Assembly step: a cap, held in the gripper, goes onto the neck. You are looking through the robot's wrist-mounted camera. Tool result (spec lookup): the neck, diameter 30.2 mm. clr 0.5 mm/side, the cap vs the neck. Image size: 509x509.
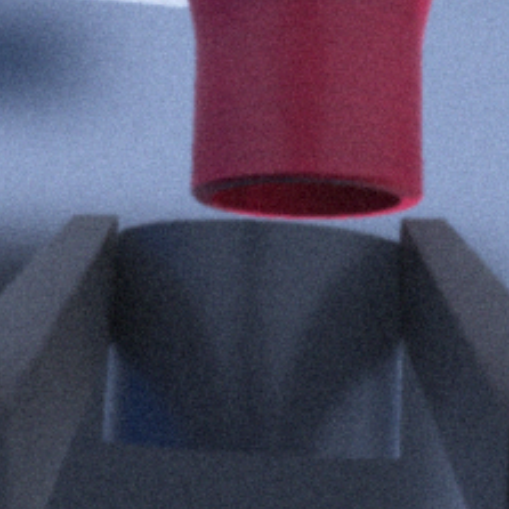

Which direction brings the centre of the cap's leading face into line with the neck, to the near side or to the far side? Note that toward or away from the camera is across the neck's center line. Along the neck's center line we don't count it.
Far side
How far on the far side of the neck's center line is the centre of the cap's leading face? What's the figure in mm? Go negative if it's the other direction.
-9
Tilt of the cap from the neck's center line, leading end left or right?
Right
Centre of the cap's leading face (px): (261, 241)
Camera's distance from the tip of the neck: 15.0 cm
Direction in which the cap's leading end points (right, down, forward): [0.06, -0.98, 0.21]
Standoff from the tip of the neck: 7 mm
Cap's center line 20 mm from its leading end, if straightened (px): (257, 410)
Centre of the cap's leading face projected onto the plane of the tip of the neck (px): (262, 186)
